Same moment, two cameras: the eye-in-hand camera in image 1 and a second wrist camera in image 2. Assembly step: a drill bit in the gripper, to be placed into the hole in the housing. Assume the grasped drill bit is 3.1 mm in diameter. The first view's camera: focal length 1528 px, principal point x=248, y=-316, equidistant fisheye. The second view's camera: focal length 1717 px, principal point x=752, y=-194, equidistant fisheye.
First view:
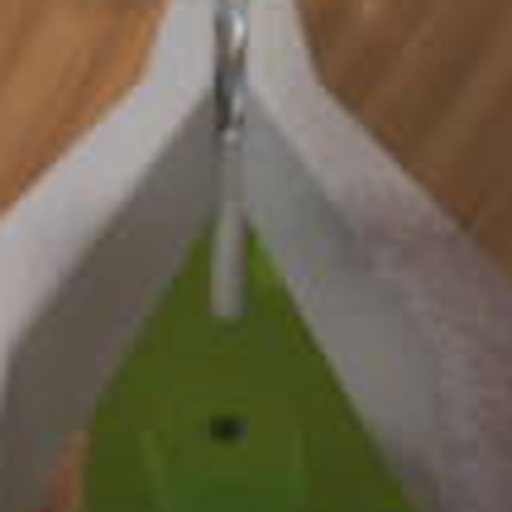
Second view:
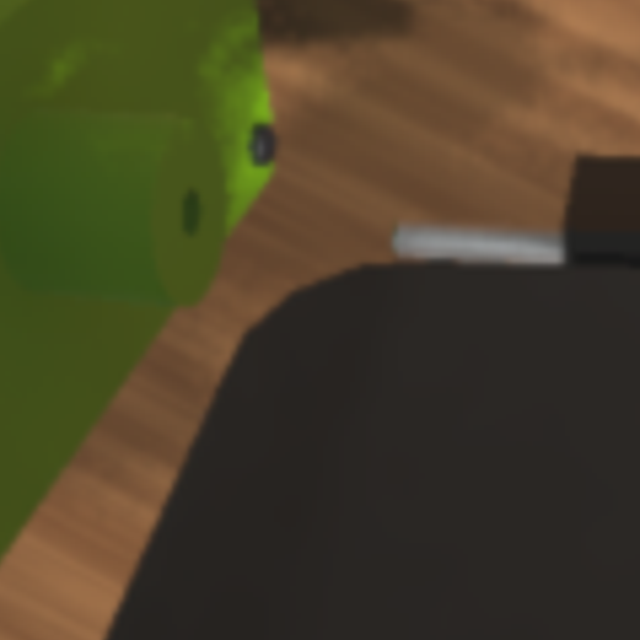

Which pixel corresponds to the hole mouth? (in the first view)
x=225, y=428

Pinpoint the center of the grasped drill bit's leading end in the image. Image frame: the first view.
x=226, y=311

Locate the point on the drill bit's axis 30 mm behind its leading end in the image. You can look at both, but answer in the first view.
x=230, y=59

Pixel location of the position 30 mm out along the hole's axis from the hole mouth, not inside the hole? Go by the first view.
x=210, y=227

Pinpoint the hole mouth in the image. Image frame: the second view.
x=191, y=213

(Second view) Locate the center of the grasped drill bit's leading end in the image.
x=396, y=237

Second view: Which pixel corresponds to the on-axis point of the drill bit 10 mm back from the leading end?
x=515, y=243

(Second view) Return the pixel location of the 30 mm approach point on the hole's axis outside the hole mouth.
x=531, y=233

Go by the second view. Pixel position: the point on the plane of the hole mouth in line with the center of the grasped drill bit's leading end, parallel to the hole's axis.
x=193, y=223

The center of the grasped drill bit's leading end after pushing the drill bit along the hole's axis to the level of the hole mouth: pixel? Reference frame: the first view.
x=234, y=428

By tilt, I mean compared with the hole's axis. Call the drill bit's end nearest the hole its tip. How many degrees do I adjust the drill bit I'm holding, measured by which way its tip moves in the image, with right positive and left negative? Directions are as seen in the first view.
4°

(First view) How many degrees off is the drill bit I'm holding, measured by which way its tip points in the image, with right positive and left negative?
-4°

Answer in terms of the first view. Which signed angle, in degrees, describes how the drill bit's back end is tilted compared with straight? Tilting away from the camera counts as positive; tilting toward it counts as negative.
+5°

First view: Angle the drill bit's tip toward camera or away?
away
